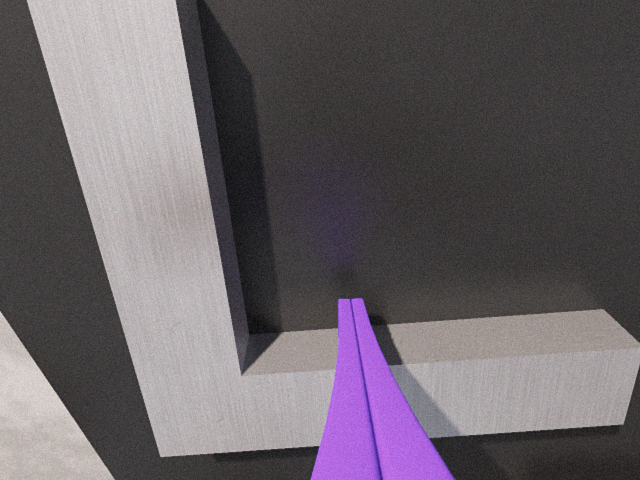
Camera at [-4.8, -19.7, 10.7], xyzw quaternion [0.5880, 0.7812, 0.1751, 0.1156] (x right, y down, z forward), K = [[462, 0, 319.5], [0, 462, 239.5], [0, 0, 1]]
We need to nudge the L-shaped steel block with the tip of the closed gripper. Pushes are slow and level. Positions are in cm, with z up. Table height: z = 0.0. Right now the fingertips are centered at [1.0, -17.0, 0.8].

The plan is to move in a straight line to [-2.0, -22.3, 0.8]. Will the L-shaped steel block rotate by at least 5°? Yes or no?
Yes
